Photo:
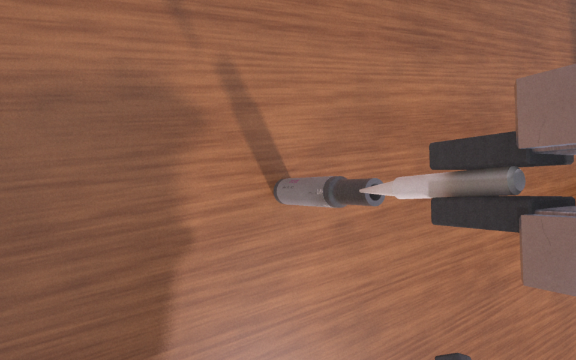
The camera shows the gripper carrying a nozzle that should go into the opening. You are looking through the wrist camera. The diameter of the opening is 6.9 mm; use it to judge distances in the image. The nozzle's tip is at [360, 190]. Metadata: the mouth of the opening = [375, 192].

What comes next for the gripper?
Swing the nozzle's rear end 3 deg down in the image, pivoting on its tip. Shift the nozzle 10.7 mm away from the camera. Then slide it straight in.
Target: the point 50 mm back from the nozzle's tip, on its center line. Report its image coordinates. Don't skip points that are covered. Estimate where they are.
[490, 181]
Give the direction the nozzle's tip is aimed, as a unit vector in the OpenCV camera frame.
[-0.51, 0.07, 0.86]
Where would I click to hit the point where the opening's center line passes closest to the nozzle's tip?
[381, 192]
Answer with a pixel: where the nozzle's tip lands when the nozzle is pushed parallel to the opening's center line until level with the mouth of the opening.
[354, 190]
